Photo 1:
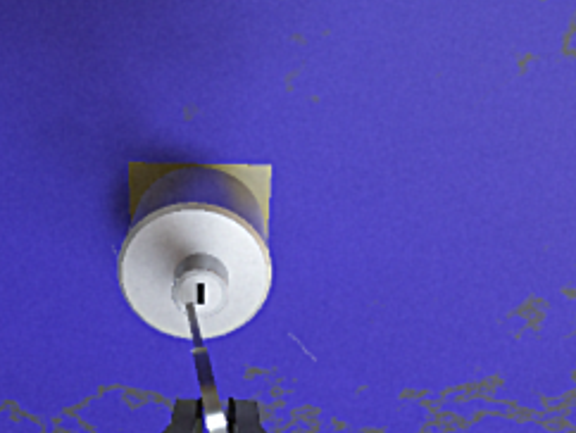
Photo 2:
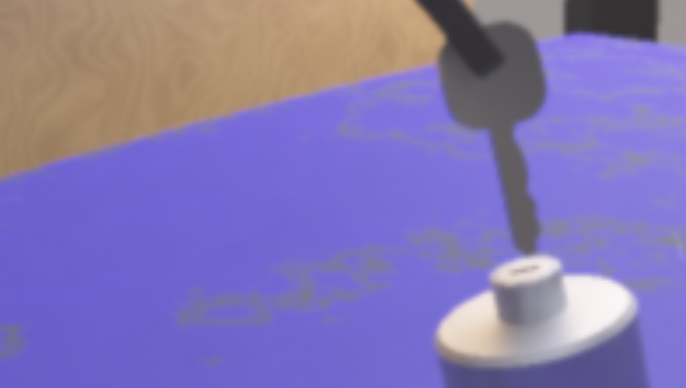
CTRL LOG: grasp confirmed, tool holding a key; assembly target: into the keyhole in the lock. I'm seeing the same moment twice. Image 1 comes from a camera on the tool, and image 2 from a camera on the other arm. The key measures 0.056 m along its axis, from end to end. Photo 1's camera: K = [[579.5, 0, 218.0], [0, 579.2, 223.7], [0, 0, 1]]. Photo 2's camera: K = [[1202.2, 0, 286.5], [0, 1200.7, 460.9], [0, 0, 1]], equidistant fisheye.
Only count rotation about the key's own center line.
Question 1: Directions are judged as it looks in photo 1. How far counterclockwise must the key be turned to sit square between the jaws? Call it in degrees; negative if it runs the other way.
-11.0

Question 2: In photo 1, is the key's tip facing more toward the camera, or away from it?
away

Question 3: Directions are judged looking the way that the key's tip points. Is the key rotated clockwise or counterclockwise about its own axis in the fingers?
counterclockwise
